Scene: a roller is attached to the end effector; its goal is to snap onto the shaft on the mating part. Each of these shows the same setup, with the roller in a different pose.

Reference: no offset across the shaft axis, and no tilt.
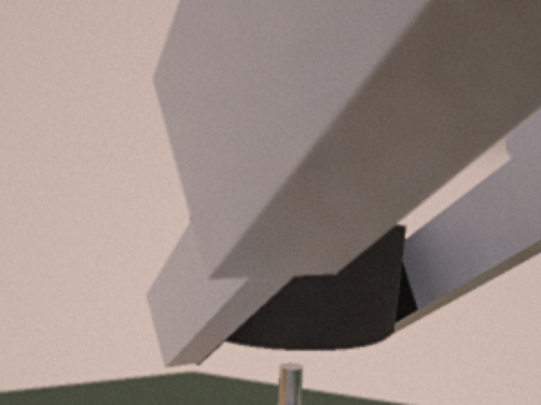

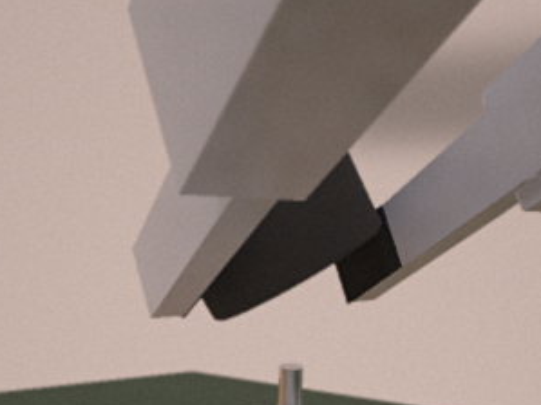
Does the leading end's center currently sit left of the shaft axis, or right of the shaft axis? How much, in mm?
0 mm

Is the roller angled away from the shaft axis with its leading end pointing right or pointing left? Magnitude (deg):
Right, 31 degrees

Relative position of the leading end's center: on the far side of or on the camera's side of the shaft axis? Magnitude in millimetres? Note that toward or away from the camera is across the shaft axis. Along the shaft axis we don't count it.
Far side, 10 mm

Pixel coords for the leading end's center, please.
(296, 274)

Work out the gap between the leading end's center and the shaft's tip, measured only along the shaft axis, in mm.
19 mm

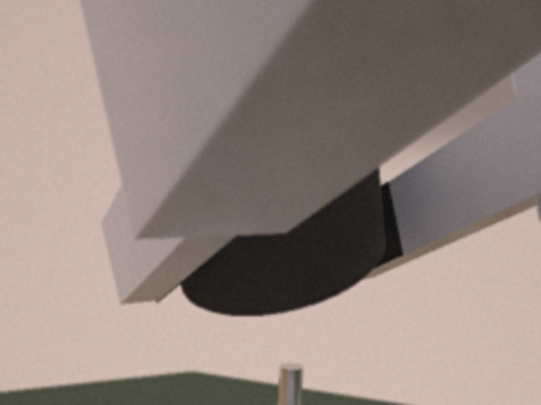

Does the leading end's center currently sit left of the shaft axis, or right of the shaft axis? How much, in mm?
Left, 3 mm

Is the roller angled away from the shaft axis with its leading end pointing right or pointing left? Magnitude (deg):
Right, 13 degrees

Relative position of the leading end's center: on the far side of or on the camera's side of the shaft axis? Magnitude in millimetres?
Far side, 1 mm

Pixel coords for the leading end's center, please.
(281, 262)

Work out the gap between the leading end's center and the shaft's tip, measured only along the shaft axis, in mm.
23 mm

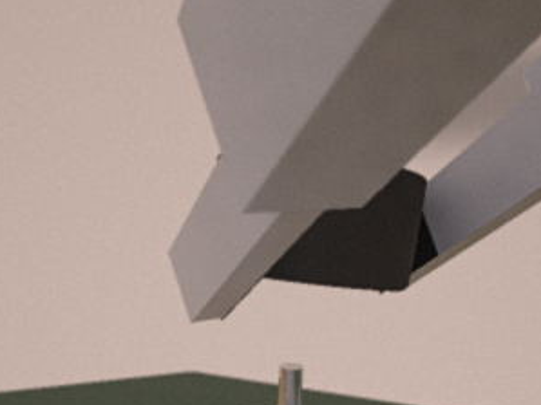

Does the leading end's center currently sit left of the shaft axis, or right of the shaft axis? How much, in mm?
Right, 3 mm

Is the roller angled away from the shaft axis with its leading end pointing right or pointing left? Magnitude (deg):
Left, 4 degrees

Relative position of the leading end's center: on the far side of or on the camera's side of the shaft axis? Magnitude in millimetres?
Far side, 5 mm

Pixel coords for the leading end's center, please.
(308, 278)

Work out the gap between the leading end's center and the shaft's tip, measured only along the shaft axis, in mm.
19 mm

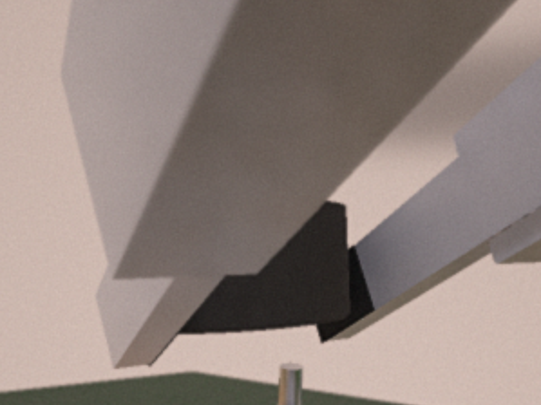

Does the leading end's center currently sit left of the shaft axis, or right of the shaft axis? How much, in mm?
Left, 10 mm

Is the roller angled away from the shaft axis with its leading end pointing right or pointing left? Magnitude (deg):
Right, 6 degrees

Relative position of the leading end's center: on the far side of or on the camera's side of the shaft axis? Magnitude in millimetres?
Camera's side, 1 mm

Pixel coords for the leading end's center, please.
(249, 322)

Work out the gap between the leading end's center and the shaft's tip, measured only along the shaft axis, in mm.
10 mm

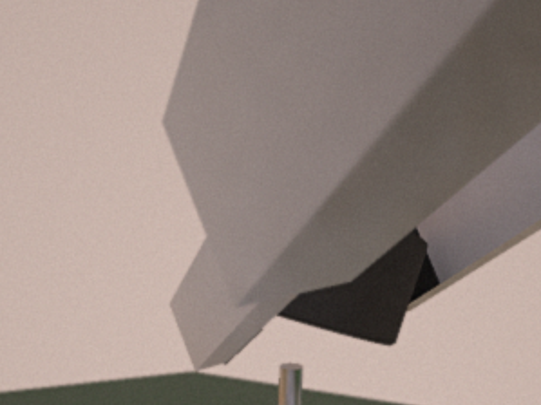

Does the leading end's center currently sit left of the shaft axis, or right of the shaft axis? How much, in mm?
Right, 2 mm

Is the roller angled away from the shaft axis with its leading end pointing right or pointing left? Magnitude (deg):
Left, 14 degrees

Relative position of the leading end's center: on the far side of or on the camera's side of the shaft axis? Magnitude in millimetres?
Far side, 3 mm

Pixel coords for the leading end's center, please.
(300, 318)

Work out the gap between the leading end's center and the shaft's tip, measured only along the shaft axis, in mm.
10 mm

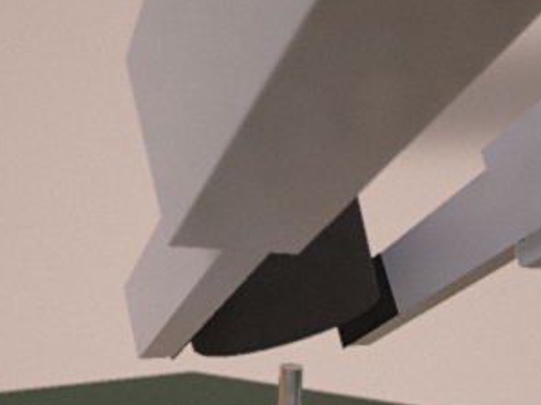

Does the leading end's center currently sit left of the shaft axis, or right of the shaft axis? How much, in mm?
Left, 2 mm

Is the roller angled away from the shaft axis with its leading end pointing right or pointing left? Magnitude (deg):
Right, 18 degrees

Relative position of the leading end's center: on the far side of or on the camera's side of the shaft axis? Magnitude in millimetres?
Far side, 4 mm

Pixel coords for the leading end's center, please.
(285, 322)

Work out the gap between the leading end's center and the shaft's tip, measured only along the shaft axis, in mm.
9 mm

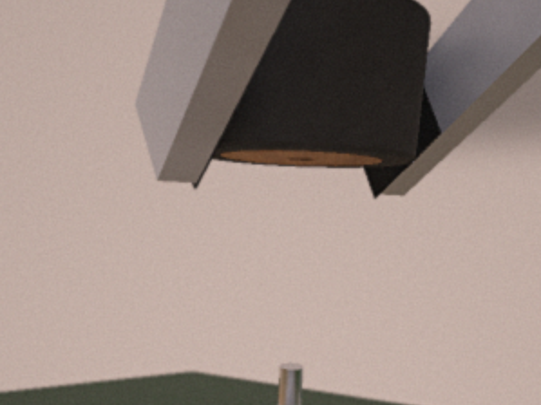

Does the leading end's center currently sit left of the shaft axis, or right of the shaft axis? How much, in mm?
0 mm

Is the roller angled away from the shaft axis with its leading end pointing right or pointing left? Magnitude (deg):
0 degrees

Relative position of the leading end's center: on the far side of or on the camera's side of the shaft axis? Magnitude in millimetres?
0 mm

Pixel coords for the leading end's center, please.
(301, 159)

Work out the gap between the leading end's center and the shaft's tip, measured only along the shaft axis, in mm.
43 mm
